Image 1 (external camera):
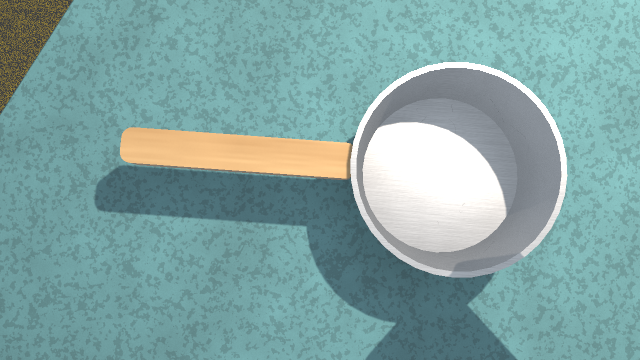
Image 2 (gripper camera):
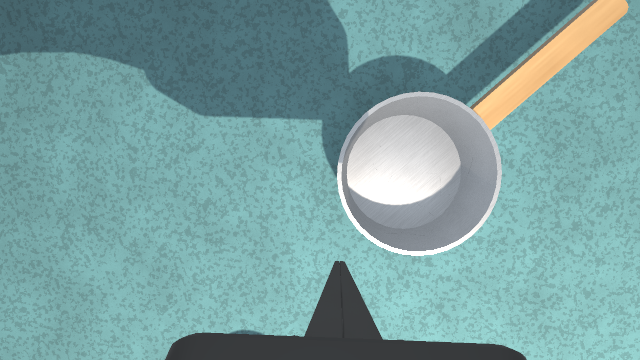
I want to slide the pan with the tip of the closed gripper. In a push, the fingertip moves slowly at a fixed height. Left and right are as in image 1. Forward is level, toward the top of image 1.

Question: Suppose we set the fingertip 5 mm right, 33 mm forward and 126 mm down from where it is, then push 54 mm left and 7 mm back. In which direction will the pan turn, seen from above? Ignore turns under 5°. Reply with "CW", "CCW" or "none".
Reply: none

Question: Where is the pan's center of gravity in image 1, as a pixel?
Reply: (427, 171)
